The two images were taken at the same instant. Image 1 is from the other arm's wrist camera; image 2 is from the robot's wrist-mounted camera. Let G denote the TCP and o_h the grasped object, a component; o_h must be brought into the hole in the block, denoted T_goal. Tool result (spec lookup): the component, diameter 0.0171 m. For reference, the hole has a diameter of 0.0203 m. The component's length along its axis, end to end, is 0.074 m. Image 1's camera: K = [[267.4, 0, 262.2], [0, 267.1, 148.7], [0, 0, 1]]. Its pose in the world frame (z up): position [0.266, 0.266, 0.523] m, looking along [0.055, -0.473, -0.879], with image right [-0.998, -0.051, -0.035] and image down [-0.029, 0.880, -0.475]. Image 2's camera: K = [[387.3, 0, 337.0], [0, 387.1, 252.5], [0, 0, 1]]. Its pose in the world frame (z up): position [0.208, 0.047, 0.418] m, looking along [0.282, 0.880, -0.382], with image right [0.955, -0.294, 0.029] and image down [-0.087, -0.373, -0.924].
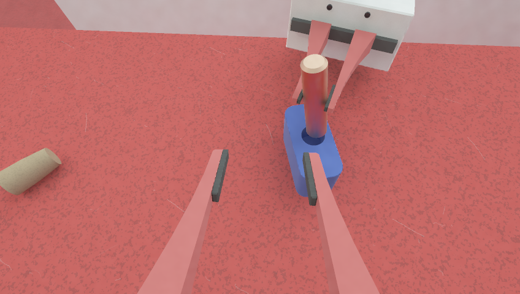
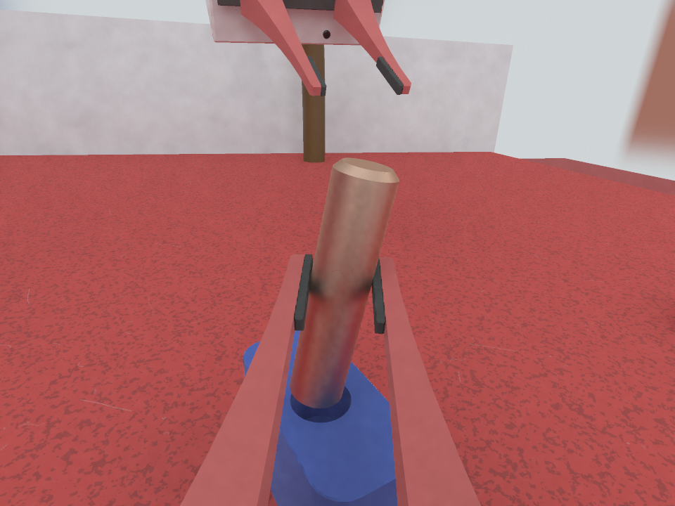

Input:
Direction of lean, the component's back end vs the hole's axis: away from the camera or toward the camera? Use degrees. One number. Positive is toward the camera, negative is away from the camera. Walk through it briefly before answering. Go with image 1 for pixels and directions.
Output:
Bottom at (316, 130)
50 mm back along its center line: (314, 89)
If it were straight, that would be at (326, 92)
The difference has a component of 1.1 px away from the camera
At about 1.12 px/mm, that's 1.1 / 1.12 = 1.0 mm
Its back end leans asin(1.0 / 50) = 1° that way, so its bottom points toward the camera
Answer: -1

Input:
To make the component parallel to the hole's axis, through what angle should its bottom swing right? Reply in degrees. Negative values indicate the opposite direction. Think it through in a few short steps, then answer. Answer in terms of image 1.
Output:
Bottom at (316, 130)
50 mm back along its center line: (314, 89)
If it were straight, that would be at (326, 92)
The difference has a component of 12.4 px left
At about 1.47 px/mm, that's 12.4 / 1.47 = 8.4 mm
Its back end leans asin(8.4 / 50) = 10° that way, so its bottom points right
Answer: -10

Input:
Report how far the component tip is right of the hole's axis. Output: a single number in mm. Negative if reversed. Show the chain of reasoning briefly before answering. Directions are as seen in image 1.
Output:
Bottom at (316, 130), hole at (313, 135)
Gap along the axis ≈ 4.5 mm
Pushed straight in, it lands at (315, 133)
Its miss has a component of 2.2 px right
Scale that way ≈ 1.18 px/mm
Offset = 2.2 / 1.18 = 1.9 mm
Answer: 1.9

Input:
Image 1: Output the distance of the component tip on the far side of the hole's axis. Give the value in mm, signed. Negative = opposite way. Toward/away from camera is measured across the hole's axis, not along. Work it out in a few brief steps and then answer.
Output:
Image 1: bottom at (316, 130), hole at (313, 135)
Image 2: bottom at (315, 392), hole at (320, 398)
Let g be the gap along the axis, d the offset away from image 1's camera, and s the offset to the right in image 1
s ≈ 1.9 mm
In image 1 it looks 4.2 mm out along the axis: 0.53 g + 0.85 d - 0.01 s = 4.2
In image 2 it looks 1.9 mm out along the axis: 0.73 g - 0.68 d - 0.01 s = 1.9
Solving: g = 4.6 mm, d = 2.1 mm
Answer: 2.1
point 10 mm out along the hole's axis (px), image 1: (314, 128)
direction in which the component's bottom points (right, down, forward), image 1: [0.19, 0.53, 0.83]
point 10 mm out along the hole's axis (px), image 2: (321, 374)
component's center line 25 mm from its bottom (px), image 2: (330, 328)
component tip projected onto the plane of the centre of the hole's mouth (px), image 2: (315, 403)

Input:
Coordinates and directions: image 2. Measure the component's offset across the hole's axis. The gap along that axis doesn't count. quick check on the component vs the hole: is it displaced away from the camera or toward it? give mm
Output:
toward the camera, 2.1 mm
